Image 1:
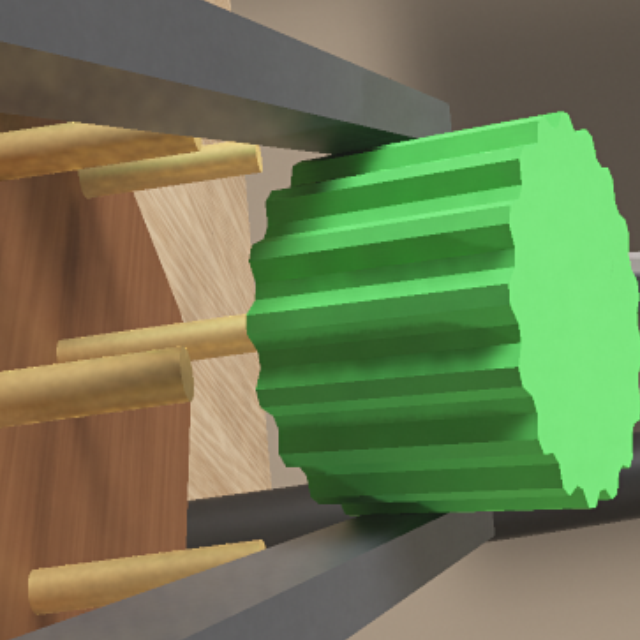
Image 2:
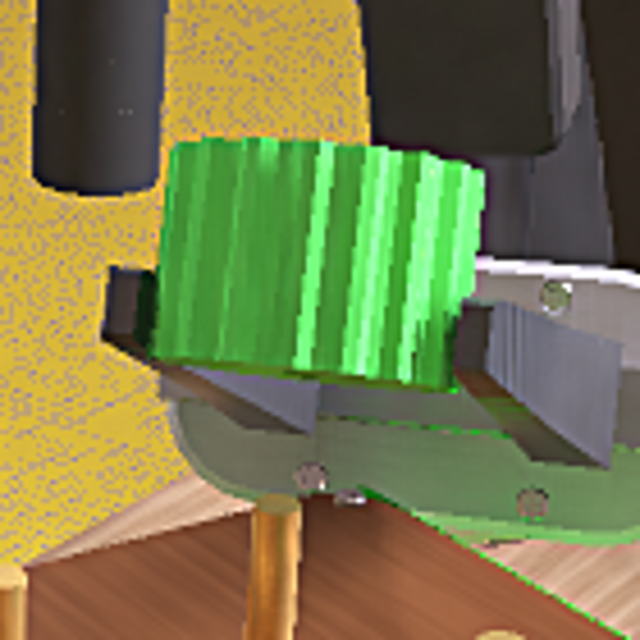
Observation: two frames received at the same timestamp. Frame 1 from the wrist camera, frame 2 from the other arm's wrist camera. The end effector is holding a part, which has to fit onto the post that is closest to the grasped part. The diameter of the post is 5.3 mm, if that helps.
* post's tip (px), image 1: (187, 373)
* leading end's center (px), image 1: (347, 335)
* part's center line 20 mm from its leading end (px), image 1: (550, 313)
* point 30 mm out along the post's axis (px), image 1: (503, 329)
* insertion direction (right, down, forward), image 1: [-0.99, 0.14, 0.06]
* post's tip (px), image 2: (277, 504)
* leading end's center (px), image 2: (301, 374)
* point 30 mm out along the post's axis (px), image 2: (294, 247)
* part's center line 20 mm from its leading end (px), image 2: (321, 191)
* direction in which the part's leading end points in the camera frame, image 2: [-0.12, 0.99, -0.03]
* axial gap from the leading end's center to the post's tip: 15.6 mm
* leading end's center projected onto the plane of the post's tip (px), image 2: (291, 504)
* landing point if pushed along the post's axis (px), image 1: (184, 358)
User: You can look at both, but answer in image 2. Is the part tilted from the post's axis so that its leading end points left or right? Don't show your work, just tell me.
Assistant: left
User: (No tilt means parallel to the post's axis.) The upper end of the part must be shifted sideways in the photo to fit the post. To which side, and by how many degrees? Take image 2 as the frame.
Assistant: Left, 3°
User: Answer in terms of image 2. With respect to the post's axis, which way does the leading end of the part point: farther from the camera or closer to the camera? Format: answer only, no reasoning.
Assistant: closer
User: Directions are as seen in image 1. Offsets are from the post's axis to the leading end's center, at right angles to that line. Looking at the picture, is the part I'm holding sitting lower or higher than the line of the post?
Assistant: higher
